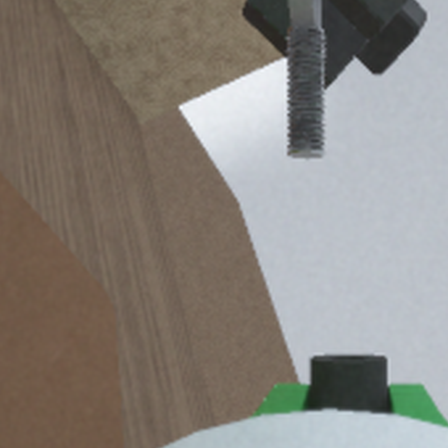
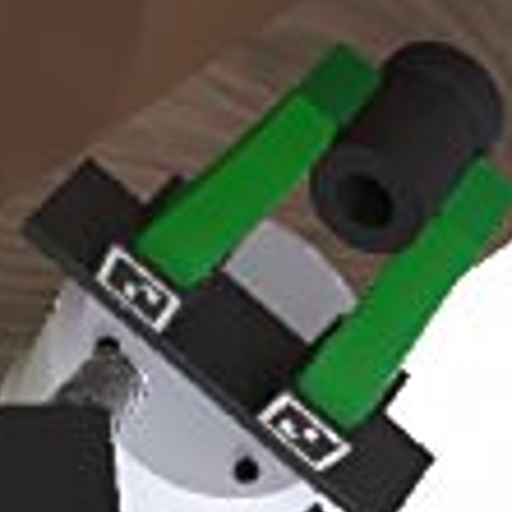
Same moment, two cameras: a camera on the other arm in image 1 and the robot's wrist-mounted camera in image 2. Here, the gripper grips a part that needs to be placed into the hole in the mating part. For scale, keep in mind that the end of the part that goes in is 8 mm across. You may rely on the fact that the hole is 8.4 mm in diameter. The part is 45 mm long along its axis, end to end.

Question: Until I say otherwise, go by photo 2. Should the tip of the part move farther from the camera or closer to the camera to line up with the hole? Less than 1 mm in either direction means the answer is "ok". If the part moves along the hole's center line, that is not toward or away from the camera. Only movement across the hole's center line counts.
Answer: closer
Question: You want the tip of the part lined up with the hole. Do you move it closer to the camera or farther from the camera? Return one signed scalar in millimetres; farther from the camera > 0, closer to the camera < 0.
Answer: -2.9
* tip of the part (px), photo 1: [306, 155]
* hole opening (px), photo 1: [348, 357]
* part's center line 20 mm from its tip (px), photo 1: [305, 56]
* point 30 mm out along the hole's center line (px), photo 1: [348, 215]
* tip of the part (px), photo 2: [121, 373]
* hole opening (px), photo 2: [365, 201]
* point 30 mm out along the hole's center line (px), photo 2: [248, 347]
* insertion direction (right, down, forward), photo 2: [0.64, -0.54, 0.54]
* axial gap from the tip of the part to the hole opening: 41.8 mm
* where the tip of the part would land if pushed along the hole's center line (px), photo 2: [303, 170]
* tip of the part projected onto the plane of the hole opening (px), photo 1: [307, 359]
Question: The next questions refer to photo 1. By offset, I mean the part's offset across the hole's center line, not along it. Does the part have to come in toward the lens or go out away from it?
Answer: out
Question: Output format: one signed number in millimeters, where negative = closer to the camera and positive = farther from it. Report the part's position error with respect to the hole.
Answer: -2.4
